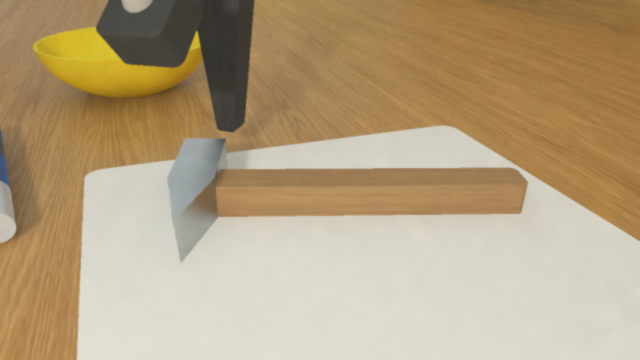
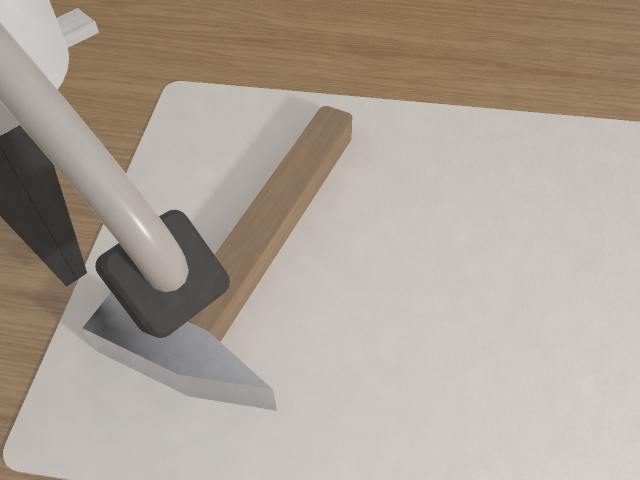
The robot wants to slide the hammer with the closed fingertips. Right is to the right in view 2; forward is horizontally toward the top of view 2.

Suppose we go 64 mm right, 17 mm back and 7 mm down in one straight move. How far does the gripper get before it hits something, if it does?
About 24 mm
